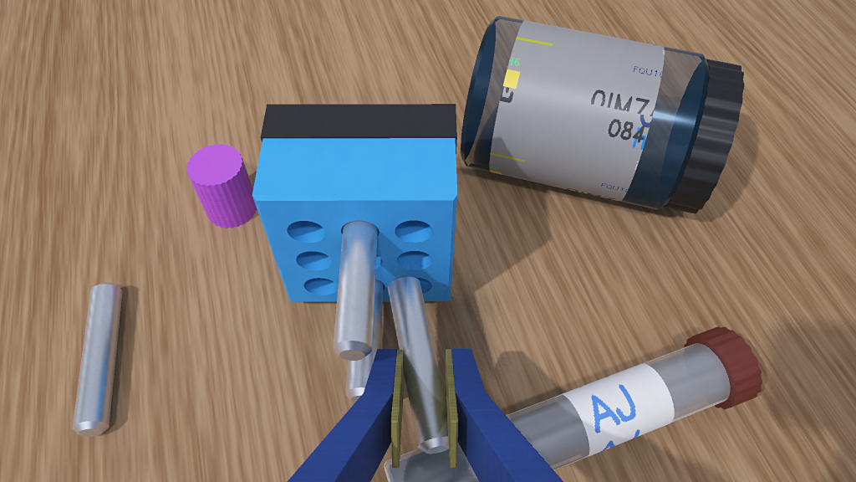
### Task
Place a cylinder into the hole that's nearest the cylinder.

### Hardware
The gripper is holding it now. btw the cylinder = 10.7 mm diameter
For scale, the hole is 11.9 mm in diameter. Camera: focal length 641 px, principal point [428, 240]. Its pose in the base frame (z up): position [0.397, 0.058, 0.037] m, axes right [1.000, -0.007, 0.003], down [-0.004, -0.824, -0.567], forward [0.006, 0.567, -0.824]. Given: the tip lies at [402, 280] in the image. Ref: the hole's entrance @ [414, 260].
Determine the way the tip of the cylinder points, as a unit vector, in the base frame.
[-0.19, 0.98, 0.03]
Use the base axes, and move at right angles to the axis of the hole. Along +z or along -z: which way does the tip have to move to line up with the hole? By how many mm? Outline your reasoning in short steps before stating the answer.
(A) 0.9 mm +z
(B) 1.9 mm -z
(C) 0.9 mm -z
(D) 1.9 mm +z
Move right ≈ 3.8 mm, along [1.00, 0.00, -0.03]
Move farther from the camera ≈ -2.0 mm, along [-0.03, 0.00, -1.00]
z: 3.8 × -0.03 + -2.0 × -1.0 = 1.9 mm
Answer: D
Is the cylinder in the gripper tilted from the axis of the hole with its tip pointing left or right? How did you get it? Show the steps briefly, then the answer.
Tip at [402, 280]
50 mm back along its center line: [433, 430]
If it were straight, that would be at [400, 431]
The difference has a component of 33.6 px right
At about 3.5 px/mm, that's 33.6 / 3.5 = 9.6 mm
Its back end leans asin(9.6 / 50) = 11° that way, so its tip points left
Answer: left
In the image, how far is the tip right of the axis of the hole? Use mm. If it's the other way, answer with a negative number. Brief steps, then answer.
Tip at [402, 280], hole at [414, 260]
Gap along the axis ≈ 6.5 mm
Pushed straight in, it lands at [403, 263]
Its miss has a component of 11.4 px left
Scale that way ≈ 3.01 px/mm
Offset = 11.4 / 3.01 = 3.8 mm
Answer: -3.8
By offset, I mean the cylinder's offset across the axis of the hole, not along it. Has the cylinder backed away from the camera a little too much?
Yes
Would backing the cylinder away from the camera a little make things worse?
Yes
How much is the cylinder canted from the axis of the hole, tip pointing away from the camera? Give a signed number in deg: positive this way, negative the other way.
-1
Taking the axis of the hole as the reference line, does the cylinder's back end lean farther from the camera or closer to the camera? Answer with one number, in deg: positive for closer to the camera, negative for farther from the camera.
-1
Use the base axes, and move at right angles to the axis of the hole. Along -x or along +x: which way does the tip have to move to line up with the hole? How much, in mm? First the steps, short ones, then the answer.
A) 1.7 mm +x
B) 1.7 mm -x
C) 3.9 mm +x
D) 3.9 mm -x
Move right ≈ 3.8 mm, along [1.00, 0.00, -0.03]
Move farther from the camera ≈ -2.0 mm, along [-0.03, 0.00, -1.00]
x: 3.8 × 1.0 + -2.0 × -0.03 = 3.9 mm
Answer: C
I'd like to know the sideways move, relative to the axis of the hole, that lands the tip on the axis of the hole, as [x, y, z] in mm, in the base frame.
[3.8, 0.0, 1.9]
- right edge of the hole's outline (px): [432, 260]
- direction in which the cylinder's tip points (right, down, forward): [-0.20, -0.82, 0.53]
